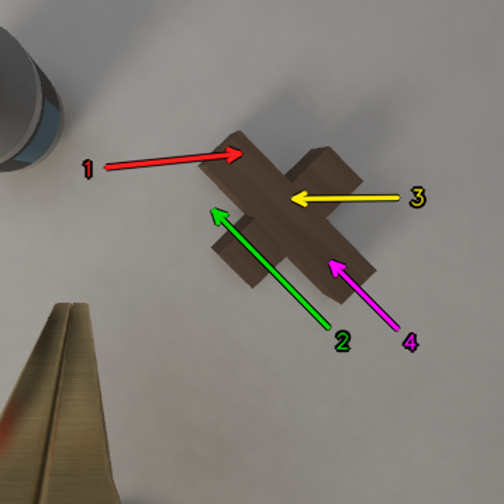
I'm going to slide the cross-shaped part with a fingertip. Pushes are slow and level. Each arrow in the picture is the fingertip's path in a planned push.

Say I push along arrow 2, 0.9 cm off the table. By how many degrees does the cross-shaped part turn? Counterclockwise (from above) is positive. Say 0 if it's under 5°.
-47
